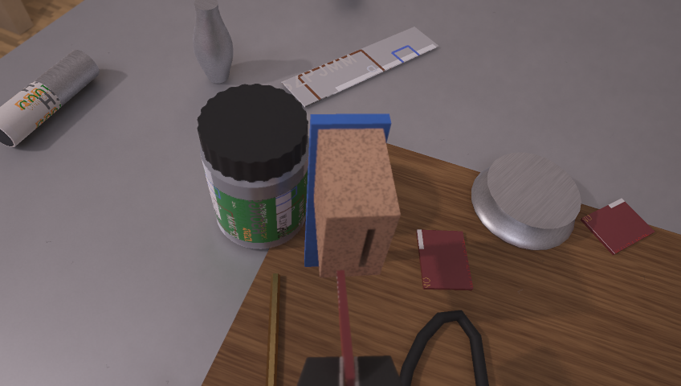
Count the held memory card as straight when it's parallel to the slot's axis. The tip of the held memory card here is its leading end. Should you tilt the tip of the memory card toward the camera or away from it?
toward
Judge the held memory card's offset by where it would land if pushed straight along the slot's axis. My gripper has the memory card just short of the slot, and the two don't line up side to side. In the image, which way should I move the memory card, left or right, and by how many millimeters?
Right, 9.1 mm
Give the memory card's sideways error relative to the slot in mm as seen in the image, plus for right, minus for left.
-9.1 mm
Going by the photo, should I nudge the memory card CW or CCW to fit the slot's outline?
Nudge it 5° CW.
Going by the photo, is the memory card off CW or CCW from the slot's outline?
It's off 5° CCW.
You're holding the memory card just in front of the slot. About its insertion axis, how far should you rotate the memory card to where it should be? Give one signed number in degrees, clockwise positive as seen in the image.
+5°
